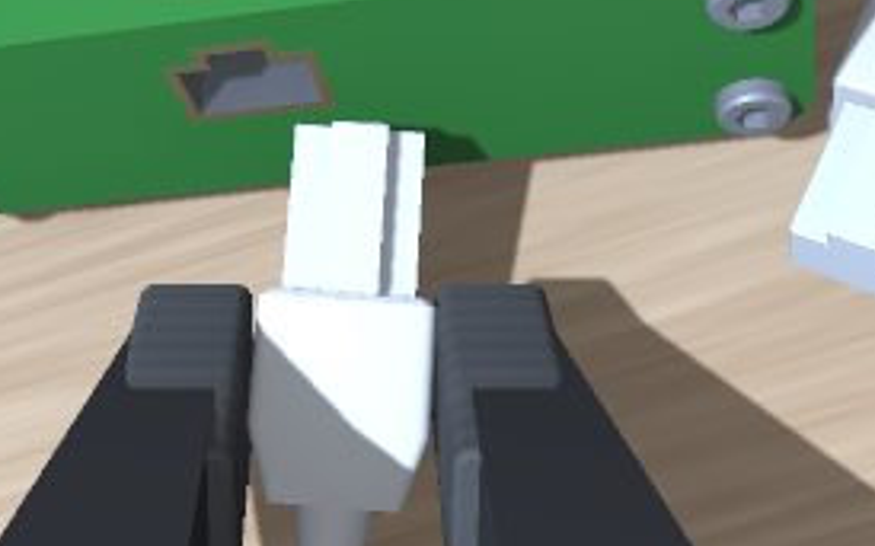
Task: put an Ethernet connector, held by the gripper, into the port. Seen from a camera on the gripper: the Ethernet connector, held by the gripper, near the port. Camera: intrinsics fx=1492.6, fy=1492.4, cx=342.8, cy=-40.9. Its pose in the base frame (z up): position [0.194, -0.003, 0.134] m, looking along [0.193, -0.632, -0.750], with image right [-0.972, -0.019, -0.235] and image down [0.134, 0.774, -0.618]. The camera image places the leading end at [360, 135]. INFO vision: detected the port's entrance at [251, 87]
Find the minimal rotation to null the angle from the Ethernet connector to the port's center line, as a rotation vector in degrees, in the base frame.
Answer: [18, 0, 8]

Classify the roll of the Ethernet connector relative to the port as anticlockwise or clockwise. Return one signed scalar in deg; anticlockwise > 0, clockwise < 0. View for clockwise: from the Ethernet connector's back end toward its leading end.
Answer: -14

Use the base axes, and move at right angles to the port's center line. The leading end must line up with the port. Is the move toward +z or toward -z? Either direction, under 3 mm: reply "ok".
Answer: +z

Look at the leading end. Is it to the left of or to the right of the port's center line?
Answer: right

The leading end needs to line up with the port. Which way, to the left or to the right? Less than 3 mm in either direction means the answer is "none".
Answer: left

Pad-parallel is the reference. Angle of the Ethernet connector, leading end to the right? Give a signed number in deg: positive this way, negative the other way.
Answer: 4

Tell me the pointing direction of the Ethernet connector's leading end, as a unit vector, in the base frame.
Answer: [-0.13, -0.94, 0.32]

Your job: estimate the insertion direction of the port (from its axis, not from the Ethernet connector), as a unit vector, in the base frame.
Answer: [0.00, -1.00, 0.00]

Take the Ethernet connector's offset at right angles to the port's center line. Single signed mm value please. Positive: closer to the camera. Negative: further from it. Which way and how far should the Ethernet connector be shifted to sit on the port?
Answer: 3.0

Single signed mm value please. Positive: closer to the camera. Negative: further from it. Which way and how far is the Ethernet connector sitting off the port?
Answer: -3.0

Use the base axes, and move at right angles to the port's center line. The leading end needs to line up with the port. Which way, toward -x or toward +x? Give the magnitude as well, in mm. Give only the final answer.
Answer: 9.0 mm +x

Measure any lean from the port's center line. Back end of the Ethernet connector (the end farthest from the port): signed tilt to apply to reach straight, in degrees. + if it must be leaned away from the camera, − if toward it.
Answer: -20°

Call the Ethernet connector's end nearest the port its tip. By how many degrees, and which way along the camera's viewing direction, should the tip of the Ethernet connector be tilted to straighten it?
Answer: 20° away from the camera

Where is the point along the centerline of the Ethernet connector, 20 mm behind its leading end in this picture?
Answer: [344, 358]

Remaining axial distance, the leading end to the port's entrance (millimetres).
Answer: 2.8 mm

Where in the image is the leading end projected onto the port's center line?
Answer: [249, 112]

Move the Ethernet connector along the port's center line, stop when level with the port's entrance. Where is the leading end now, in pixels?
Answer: [360, 110]

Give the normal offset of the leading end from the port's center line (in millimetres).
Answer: 10.7
